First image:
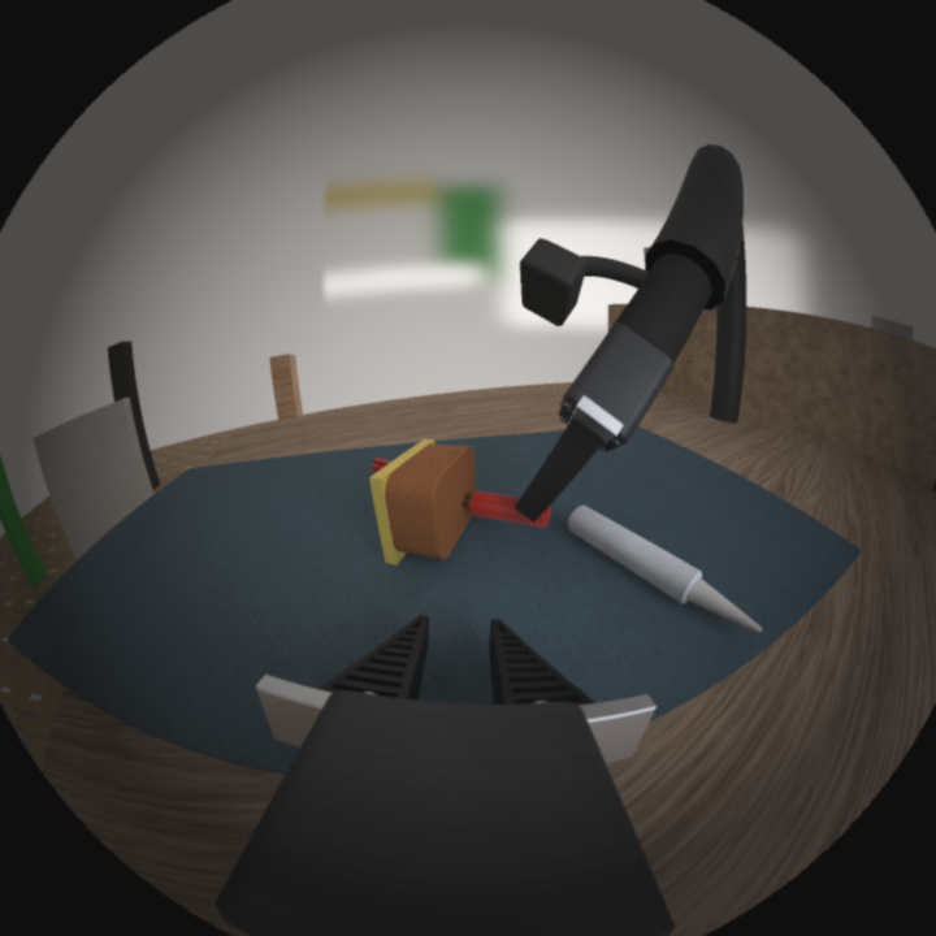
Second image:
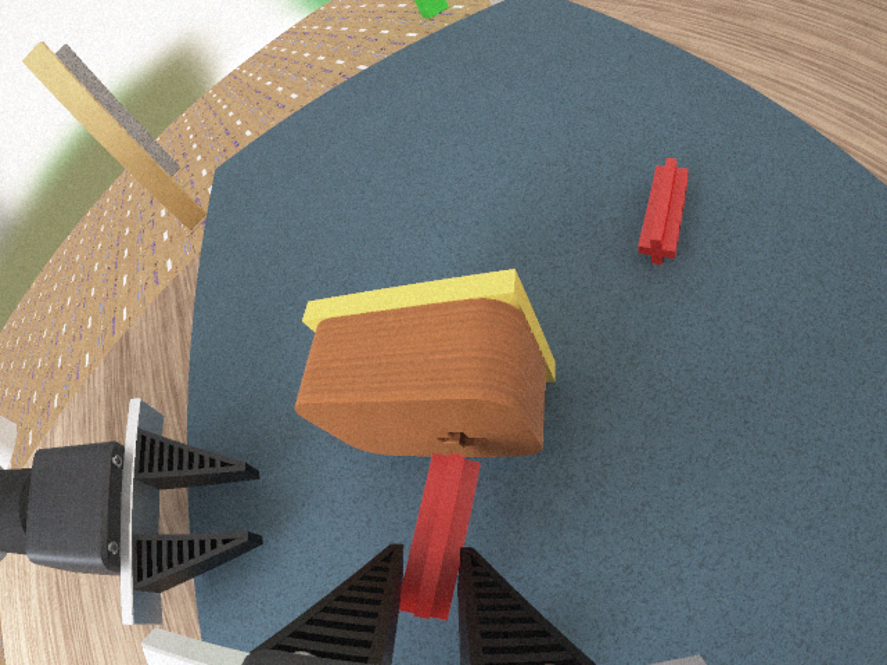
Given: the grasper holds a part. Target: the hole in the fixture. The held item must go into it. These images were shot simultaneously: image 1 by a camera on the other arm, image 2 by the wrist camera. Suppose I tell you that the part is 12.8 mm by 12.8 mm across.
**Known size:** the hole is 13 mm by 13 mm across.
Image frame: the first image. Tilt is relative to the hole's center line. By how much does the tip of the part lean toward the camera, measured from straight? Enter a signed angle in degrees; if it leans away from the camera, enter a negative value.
-5°
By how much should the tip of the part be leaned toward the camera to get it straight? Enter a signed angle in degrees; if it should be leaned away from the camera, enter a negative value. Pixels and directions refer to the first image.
5°
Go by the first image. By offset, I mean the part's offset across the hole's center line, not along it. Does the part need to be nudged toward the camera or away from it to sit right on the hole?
Away from it
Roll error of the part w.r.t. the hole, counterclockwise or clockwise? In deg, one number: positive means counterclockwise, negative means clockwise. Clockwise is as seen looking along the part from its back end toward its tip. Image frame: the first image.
-24
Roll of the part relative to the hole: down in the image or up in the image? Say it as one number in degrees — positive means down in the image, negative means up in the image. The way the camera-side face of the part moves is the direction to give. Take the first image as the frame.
-24
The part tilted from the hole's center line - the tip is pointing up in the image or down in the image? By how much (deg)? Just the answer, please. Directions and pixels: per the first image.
Up, 3 degrees
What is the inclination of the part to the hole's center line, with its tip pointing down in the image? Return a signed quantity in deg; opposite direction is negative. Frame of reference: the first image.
-3
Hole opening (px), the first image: (465, 501)
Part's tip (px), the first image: (473, 502)
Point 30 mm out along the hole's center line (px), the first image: (518, 506)
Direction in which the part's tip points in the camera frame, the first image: [-0.92, -0.12, 0.37]
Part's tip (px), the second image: (456, 459)
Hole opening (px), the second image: (463, 440)
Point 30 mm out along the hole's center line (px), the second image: (450, 552)
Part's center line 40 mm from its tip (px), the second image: (423, 607)
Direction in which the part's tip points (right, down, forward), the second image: [0.21, -0.87, 0.45]
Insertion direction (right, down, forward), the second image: [0.12, -0.86, 0.49]
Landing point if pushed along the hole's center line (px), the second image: (458, 440)
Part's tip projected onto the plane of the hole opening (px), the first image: (464, 501)
